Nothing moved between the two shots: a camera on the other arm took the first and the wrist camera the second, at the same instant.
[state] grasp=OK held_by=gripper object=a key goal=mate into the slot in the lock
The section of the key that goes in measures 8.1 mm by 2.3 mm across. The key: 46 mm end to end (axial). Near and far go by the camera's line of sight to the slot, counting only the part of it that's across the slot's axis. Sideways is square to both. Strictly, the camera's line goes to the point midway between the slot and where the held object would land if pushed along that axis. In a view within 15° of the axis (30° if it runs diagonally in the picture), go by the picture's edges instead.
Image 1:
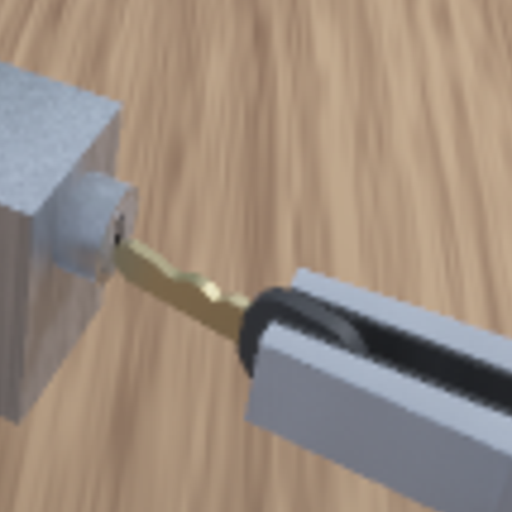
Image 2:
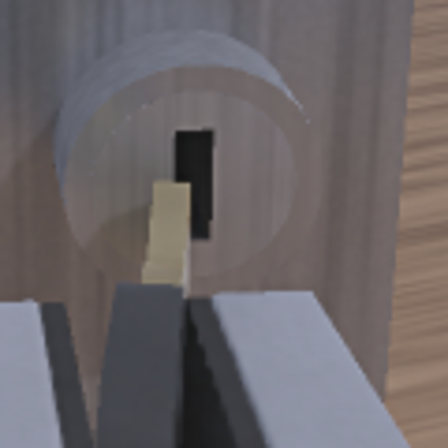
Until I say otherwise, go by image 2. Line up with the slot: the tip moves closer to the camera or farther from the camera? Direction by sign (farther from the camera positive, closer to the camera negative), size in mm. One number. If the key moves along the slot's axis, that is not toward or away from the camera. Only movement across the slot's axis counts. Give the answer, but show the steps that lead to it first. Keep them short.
Image 2: tip at (173, 216), slot at (193, 186)
Image 1: tip at (116, 250), slot at (118, 235)
Let g be the gap along the axis, d the offset away from image 2's camera, and s the offset to the right in image 2
s ≈ -2.0 mm
In image 2 it looks 1.4 mm out along the axis: 0.42 g + 0.91 d + 0.02 s = 1.4
In image 1 it looks 0.5 mm out along the axis: 0.97 g + 0.23 d + 0.11 s = 0.5
Solving: g = 0.4 mm, d = 1.4 mm
Final answer: -1.4

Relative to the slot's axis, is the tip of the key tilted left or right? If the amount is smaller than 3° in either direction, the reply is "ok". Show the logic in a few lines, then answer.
Tip at (173, 216)
20 mm back along its center line: (158, 354)
If it were straight, that would be at (225, 356)
The difference has a component of 61.4 px left
At about 17.34 px/mm, that's 61.4 / 17.34 = 3.5 mm
Its back end leans asin(3.5 / 20) = 10° that way, so its tip points right
Final answer: Right

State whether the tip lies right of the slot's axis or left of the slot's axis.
Left
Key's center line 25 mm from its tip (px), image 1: (242, 321)
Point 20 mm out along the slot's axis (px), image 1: (228, 278)
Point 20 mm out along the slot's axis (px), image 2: (249, 321)
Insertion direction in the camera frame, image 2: [0.05, -0.38, 0.92]
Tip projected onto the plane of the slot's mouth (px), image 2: (172, 214)
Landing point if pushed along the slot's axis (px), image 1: (113, 249)

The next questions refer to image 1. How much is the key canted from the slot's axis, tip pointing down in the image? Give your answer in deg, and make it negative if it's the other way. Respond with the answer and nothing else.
-7

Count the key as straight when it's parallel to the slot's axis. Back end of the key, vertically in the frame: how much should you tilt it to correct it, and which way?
7°, up
